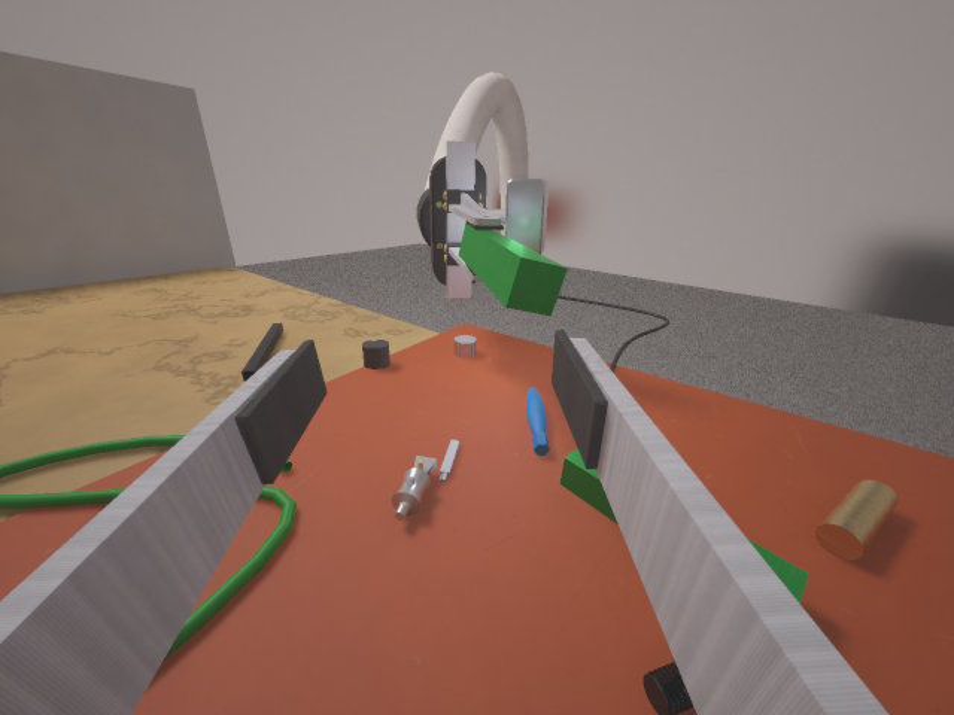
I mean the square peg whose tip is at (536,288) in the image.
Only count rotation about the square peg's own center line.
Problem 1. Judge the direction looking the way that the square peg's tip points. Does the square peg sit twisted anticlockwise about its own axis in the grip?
yes
